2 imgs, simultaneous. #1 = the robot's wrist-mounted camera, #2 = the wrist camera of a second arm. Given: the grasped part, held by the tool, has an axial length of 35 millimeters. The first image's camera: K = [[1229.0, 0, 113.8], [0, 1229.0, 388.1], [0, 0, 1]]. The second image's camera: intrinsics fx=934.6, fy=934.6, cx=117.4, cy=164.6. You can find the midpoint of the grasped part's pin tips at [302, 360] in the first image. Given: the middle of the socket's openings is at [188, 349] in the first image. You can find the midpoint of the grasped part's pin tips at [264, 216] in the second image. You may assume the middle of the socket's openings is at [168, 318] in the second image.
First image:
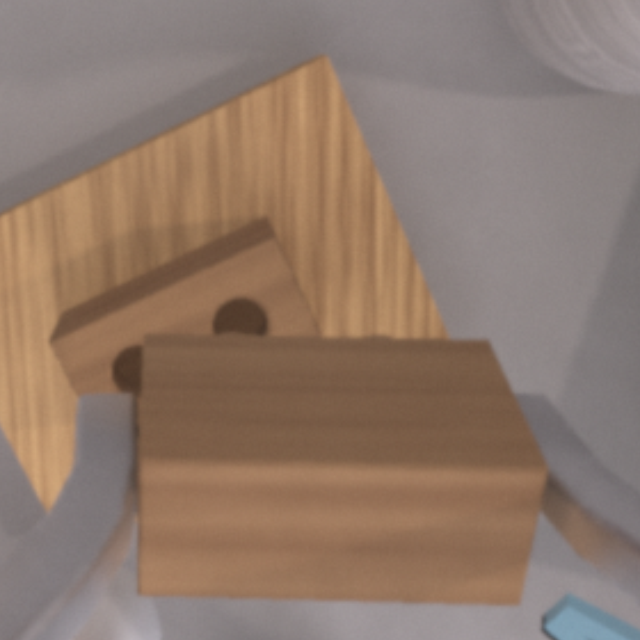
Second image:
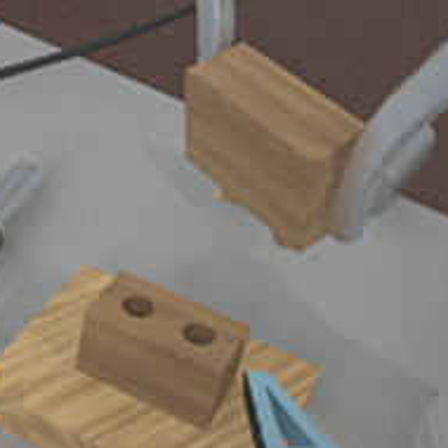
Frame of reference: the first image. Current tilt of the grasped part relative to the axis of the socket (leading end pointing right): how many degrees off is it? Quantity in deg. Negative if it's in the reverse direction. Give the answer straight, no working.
-1

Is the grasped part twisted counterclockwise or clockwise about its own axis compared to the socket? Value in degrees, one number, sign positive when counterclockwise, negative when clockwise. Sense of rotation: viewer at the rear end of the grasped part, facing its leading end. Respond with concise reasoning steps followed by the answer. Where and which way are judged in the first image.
Across its leading end, its midline runs from [197, 358] to [407, 362]
Matched to the socket, that would run from [207, 399] to [401, 320]
So it's rolled about 27° clockwise
So: -27

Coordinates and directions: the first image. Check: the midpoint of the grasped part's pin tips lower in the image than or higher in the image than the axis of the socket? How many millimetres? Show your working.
Leading end at [302, 360], socket at [188, 349]
Gap along the axis ≈ 39.6 mm
Pushed straight in, it lands at [280, 293]
Its miss has a component of 57.0 px toward the top of the picture
Scale that way ≈ 6.37 px/mm
Offset = 57.0 / 6.37 = 8.9 mm
So: 8.9 mm higher

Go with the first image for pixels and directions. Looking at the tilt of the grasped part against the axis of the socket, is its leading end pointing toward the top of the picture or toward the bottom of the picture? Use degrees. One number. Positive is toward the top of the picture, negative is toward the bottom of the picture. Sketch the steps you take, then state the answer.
Leading end at [302, 360]
30 mm back along its center line: [328, 505]
If it were straight, that would be at [328, 439]
The difference has a component of 68.2 px toward the bottom of the picture
At about 9.54 px/mm, that's 68.2 / 9.54 = 7.1 mm
Its rear end leans asin(7.1 / 30) = 14° that way, so its leading end points toward the top of the picture
So: 14

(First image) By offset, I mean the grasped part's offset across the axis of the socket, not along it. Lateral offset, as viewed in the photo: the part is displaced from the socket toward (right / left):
Right

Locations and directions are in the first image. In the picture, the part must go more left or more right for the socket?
More left
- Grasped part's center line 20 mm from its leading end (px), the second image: [269, 151]
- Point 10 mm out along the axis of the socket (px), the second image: [175, 289]
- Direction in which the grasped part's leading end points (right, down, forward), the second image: [0.04, 0.74, 0.67]
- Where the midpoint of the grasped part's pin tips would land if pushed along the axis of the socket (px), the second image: [229, 340]

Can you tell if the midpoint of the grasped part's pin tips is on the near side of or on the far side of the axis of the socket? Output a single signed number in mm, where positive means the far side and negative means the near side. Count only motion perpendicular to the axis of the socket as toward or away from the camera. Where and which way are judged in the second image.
-1.8

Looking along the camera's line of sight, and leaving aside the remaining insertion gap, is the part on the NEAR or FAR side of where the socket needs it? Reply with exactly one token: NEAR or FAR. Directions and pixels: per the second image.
NEAR

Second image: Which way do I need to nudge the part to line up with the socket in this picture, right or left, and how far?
Left, 16.3 mm

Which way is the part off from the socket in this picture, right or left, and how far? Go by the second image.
Right, 16.3 mm

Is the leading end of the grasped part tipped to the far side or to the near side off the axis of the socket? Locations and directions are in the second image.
Far side

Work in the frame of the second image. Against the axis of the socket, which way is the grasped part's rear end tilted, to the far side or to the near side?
Near side
